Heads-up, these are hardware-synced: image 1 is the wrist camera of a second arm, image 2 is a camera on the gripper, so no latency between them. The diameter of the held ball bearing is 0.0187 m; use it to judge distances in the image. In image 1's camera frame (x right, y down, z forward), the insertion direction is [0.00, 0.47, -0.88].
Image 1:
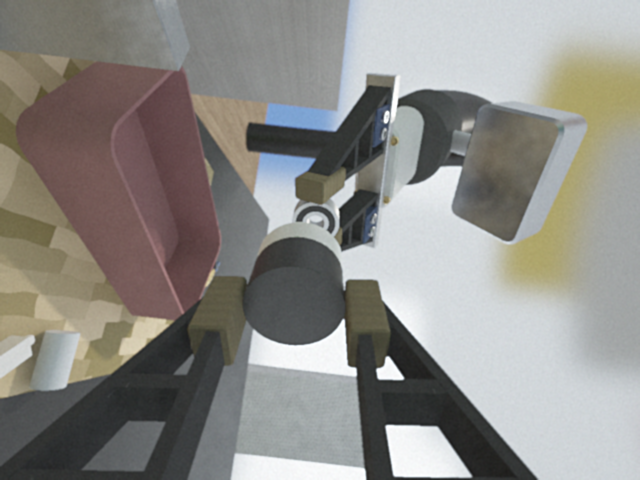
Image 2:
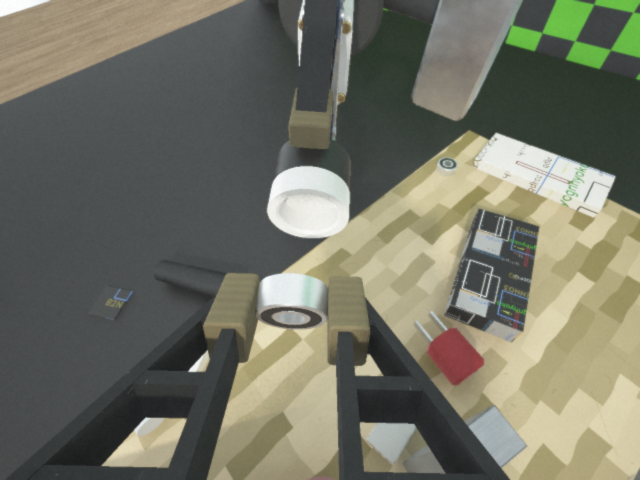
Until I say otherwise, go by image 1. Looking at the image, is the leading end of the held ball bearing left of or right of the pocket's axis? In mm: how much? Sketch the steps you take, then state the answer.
Leading end at (315, 223), pocket at (300, 259)
Gap along the axis ≈ 28.0 mm
Pushed straight in, it lands at (313, 262)
Its miss has a component of 12.8 px right
Scale that way ≈ 3.11 px/mm
Offset = 12.8 / 3.11 = 4.1 mm
=> Right, 4.1 mm

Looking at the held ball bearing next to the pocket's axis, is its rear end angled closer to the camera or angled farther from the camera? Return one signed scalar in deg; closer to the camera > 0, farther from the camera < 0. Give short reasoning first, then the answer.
Leading end at (315, 223)
10 mm back along its center line: (316, 212)
If it were straight, that would be at (316, 213)
The difference has a component of 0.7 px closer to the camera
At about 2.16 px/mm, that's 0.7 / 2.16 = 0.3 mm
Its rear end leans asin(0.3 / 10) = 2° that way, so its leading end points farther from the camera
=> 2

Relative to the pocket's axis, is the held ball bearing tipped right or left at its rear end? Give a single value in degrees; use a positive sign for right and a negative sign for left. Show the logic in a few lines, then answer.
Leading end at (315, 223)
10 mm back along its center line: (316, 212)
If it were straight, that would be at (316, 213)
The difference has a component of 0.1 px left
At about 2.37 px/mm, that's 0.1 / 2.37 = 0.0 mm
Its rear end leans asin(0.0 / 10) = 0° that way
=> 0

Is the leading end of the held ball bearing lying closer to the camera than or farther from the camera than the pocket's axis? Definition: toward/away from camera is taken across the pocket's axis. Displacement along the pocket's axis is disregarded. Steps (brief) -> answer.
Image 1: leading end at (315, 223), pocket at (300, 259)
Image 2: leading end at (294, 289), pocket at (308, 215)
Let g be the gap along the axis, d the offset away from image 1's camera, and s the offset to the right in image 1
s ≈ 4.1 mm
In image 1 it looks 14.6 mm out along the axis: 0.54 g - 0.84 d + 0.03 s = 14.6
In image 2 it looks 20.2 mm out along the axis: 0.8 g + 0.1 d - 0.59 s = 20.2
Solving: g = 28.2 mm, d = 0.9 mm
=> Farther

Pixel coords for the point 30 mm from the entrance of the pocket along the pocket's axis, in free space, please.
(305, 218)

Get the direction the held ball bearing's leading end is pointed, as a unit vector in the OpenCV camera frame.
[0.00, 0.50, -0.86]

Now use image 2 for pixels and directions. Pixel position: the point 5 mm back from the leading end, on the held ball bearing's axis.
(292, 306)

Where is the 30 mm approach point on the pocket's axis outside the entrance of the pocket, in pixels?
(297, 302)

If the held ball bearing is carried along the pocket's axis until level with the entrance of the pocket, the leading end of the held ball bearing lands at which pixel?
(304, 208)
